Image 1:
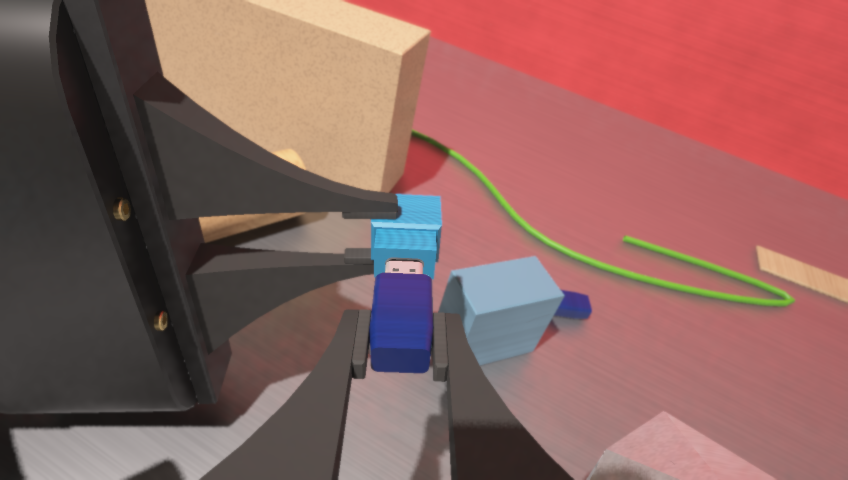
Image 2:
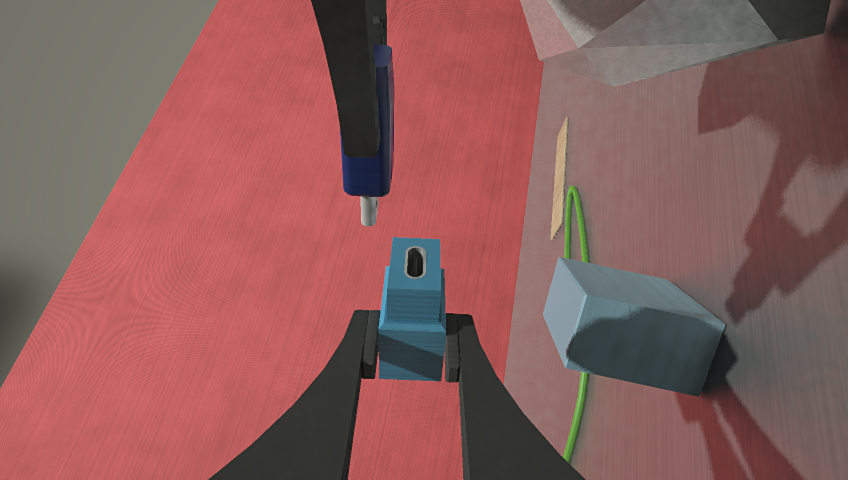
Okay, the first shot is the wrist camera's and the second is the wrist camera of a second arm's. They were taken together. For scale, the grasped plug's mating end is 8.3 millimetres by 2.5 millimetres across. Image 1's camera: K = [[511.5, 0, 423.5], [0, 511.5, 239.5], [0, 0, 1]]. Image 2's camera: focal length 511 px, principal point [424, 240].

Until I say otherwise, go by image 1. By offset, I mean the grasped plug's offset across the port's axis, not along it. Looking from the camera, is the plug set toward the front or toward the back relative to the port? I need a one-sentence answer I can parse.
It is set toward the front.
